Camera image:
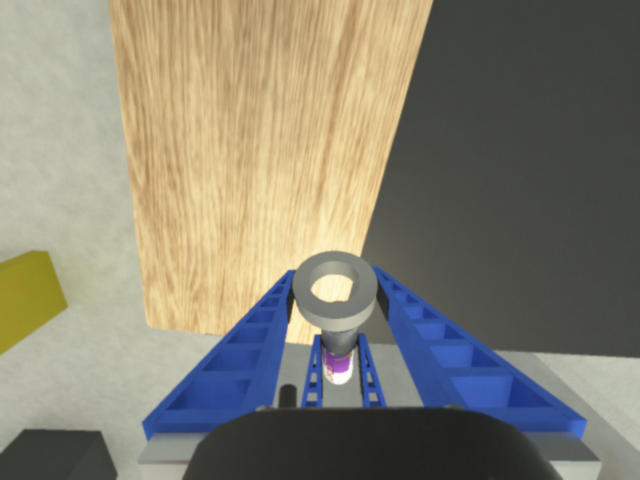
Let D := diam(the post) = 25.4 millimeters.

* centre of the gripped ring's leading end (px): (334, 293)
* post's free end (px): (339, 316)
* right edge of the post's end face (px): (356, 317)
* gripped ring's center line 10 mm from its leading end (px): (334, 282)
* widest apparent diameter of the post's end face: 34 px
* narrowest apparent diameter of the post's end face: 31 px
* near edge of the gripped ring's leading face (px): (333, 331)
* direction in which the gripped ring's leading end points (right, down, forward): [0.08, 0.76, 0.65]
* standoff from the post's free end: 27.3 mm
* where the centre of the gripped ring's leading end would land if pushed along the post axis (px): (334, 317)
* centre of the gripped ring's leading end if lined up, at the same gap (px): (340, 293)

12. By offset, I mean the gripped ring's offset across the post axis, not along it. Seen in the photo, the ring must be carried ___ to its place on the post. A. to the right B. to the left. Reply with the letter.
A

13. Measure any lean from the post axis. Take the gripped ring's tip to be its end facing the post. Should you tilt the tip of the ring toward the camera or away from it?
away

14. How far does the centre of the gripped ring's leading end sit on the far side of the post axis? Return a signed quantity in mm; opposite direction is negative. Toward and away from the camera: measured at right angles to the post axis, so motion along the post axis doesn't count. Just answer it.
-0.5
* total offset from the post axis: 3.5 mm
